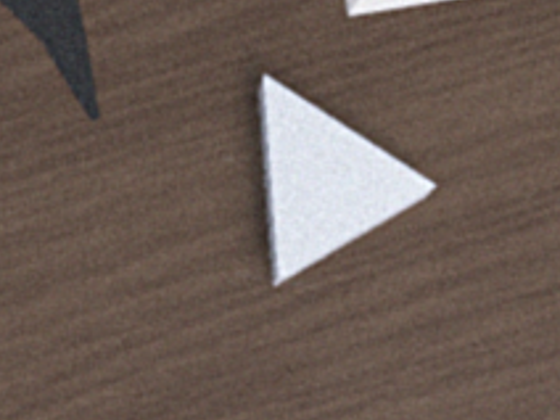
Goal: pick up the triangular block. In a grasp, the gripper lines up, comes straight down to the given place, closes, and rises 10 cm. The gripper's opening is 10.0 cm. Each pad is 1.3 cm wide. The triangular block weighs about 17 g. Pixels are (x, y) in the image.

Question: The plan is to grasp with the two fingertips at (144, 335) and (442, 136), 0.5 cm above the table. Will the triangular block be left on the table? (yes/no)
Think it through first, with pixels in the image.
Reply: Way in: clear.
The fingers overlap it by 1.0 cm from their tips.
Width at the pads: 4.5 cm
Once gripped, the pads press on it about 5° from head-on.
Weight: about 17 g
Center of mass: (322, 185), 0.7 cm horizontally from the middle of where it's gripped
The pads can hold that.
Answer: no
